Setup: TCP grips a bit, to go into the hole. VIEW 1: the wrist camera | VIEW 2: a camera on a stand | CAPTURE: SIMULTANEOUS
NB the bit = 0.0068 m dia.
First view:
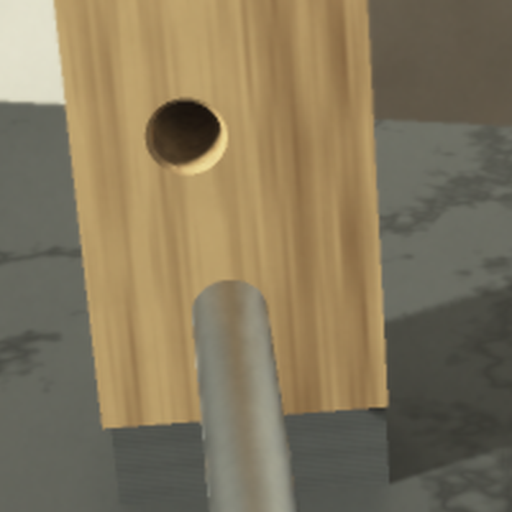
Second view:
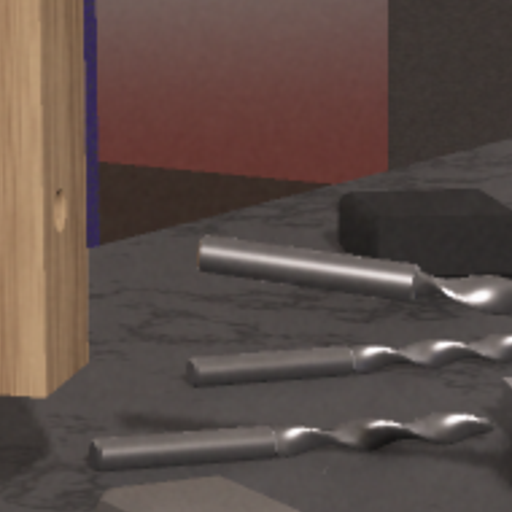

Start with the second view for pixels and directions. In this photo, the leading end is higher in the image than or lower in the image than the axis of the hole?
Lower
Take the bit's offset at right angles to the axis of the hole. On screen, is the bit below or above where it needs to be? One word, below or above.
below
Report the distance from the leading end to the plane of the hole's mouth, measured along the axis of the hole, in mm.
24.7 mm
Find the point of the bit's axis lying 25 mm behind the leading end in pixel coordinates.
[341, 273]
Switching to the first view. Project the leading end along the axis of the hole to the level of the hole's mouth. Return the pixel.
[224, 201]
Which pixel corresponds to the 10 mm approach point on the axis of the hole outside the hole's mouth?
[186, 174]
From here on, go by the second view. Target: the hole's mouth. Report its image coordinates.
[60, 210]
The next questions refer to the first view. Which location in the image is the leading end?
[229, 308]
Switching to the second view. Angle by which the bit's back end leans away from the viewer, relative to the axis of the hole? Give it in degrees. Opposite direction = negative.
3.2
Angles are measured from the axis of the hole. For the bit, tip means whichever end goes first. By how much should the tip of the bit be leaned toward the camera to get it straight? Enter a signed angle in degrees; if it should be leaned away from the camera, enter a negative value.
-3.2°
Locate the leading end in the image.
[199, 252]
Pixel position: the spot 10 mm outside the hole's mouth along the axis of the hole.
[114, 212]
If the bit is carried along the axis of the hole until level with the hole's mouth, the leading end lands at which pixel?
[65, 246]
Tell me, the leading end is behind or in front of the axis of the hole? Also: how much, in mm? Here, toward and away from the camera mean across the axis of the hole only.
Behind, 4.5 mm
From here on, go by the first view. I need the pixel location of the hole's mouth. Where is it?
[186, 136]
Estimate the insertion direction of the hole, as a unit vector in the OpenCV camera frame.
[-0.03, -0.37, 0.93]
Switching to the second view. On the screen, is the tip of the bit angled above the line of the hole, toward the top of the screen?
Yes
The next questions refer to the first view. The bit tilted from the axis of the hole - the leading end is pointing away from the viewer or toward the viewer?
Toward
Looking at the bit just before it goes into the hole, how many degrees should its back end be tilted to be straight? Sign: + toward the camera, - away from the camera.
+6.1°
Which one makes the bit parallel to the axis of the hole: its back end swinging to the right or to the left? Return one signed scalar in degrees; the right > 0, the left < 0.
-2.4
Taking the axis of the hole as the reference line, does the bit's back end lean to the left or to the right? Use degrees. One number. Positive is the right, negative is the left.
2.4
